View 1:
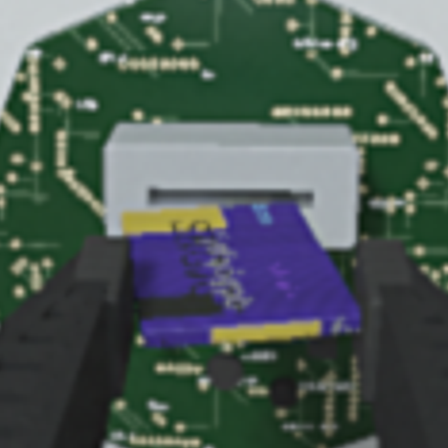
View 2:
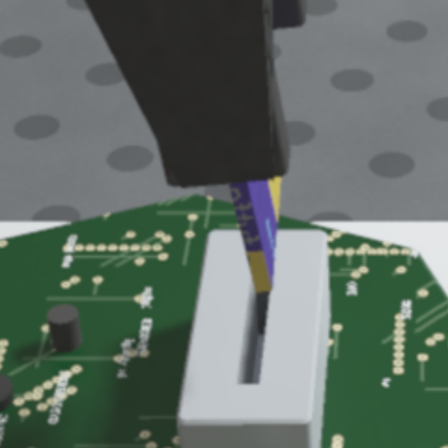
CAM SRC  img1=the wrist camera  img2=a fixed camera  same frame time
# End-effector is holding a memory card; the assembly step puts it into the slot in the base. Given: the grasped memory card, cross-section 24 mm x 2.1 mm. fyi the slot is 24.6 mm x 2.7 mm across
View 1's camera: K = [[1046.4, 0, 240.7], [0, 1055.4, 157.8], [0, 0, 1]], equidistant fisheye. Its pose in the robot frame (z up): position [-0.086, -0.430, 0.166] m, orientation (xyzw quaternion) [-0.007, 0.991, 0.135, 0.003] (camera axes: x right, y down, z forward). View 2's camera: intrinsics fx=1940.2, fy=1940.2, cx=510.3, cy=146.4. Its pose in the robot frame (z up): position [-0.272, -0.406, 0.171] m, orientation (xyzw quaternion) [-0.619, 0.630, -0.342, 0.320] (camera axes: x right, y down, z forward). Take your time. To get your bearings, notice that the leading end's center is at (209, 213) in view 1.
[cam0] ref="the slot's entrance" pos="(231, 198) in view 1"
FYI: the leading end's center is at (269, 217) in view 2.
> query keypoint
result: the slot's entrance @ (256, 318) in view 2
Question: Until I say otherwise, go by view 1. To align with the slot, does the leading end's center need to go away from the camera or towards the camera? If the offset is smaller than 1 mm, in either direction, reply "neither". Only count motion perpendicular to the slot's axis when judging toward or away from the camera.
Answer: away

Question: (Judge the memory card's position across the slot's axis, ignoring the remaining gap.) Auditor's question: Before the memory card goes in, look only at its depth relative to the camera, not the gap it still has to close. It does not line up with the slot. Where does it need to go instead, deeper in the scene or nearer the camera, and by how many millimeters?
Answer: Deeper in the scene, 1.9 mm

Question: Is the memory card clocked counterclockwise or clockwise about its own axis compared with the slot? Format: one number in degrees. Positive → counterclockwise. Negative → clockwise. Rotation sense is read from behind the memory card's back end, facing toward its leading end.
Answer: 0

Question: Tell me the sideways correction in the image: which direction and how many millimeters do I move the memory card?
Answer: Right, 2.9 mm

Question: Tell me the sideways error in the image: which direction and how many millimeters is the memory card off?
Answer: Left, 2.9 mm

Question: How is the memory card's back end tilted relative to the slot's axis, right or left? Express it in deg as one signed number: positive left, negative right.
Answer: -11

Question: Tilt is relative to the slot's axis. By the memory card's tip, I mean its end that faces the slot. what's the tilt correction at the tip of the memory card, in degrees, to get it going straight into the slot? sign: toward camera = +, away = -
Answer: -4°

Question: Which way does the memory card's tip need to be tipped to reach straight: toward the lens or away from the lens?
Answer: Away from the lens, by 4°.

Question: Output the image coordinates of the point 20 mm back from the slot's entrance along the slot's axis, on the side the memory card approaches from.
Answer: (228, 245)

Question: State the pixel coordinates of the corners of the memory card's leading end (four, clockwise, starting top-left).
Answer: (120, 210), (296, 201), (295, 215), (120, 225)

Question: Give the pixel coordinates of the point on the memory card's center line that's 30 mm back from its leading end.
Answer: (251, 323)

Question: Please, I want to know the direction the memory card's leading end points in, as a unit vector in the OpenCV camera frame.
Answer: [-0.18, -0.35, 0.92]

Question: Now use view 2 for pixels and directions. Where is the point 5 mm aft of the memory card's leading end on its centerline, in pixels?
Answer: (263, 188)

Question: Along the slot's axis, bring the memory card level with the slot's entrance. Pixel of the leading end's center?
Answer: (275, 304)

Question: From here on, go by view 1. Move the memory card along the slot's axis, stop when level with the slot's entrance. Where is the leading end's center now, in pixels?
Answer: (212, 184)

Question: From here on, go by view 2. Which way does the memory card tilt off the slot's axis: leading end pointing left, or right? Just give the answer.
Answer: right

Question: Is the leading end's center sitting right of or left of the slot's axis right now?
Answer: right

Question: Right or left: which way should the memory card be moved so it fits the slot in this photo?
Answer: left
